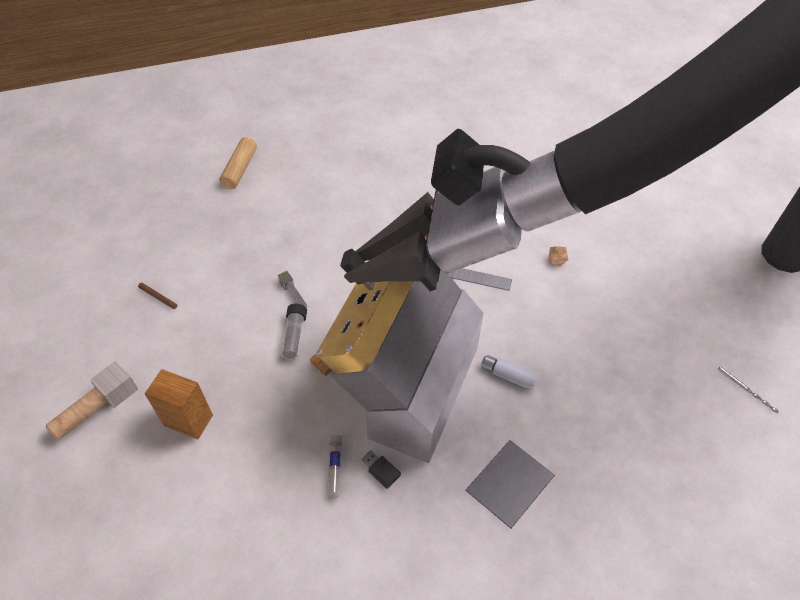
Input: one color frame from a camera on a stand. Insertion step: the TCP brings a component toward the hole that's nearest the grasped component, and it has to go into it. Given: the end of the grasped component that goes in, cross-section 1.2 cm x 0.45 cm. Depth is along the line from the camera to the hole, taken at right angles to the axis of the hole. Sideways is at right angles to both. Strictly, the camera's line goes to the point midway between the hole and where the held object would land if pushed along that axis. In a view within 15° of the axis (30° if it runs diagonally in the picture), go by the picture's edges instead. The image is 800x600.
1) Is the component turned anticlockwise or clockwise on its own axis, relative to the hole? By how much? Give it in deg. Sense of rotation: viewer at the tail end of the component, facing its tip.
Can't tell exactly from this view: somewhere between 7 degrees anticlockwise and 40 degrees anticlockwise. I'd look again from closer, or from another side.

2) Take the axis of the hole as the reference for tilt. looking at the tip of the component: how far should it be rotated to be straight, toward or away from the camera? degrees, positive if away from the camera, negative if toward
-5°

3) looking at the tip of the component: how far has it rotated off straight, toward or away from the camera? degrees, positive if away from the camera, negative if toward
+5°

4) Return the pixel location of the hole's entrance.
(376, 295)

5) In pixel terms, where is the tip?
(372, 284)

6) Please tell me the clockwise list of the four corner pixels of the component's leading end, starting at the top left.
(371, 280), (376, 278), (373, 289), (369, 290)

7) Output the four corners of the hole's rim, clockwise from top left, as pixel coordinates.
(377, 290), (381, 289), (375, 300), (371, 301)

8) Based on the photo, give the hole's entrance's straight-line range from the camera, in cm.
58.9 cm

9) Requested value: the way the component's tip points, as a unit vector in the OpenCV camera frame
[0.57, 0.61, 0.55]

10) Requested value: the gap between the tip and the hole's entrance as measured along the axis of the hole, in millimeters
8

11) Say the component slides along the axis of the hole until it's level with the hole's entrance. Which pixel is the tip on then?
(378, 291)

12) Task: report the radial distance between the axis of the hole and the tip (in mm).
5
